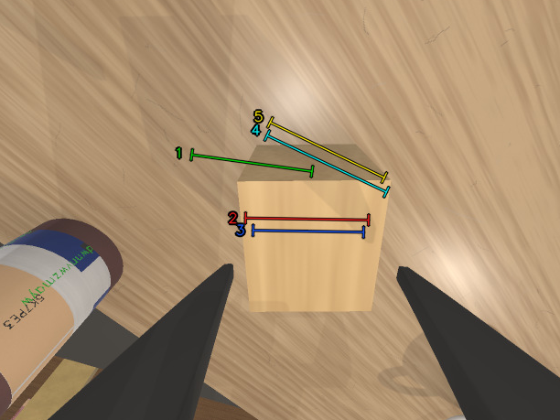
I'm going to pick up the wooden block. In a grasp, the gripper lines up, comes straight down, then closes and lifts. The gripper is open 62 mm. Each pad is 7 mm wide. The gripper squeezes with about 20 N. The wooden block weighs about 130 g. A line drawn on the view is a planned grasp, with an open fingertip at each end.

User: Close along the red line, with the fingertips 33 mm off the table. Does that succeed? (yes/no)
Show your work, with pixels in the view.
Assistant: Open fingertips: [245, 218] and [368, 220]
Way in: clear.
The fingers overlap it by 29 mm from their tips.
Width at the pads: 55 mm
Once gripped, the pads press on it head-on.
Weight: about 130 g
Center of mass: [308, 219], 3 mm horizontally from the middle of where it's gripped
The pads can hold that.
Answer: yes
